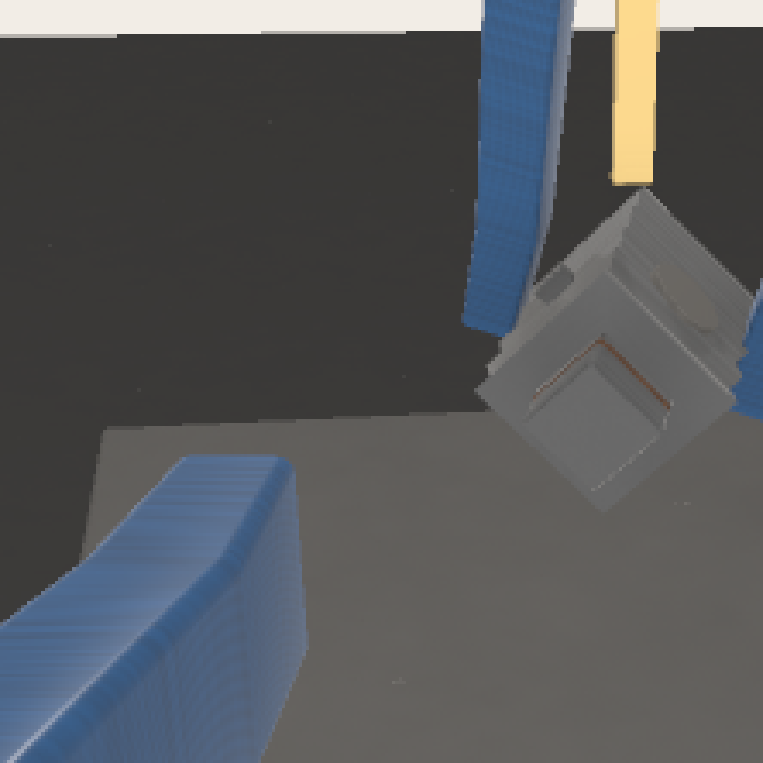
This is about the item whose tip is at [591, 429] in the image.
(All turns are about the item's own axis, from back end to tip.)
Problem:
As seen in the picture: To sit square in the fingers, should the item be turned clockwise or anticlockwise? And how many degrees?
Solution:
Anticlockwise, 29°

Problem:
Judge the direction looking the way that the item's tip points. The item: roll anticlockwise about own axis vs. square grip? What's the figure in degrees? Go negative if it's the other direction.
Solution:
29

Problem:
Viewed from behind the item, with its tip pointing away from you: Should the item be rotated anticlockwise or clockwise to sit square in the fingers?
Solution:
Clockwise
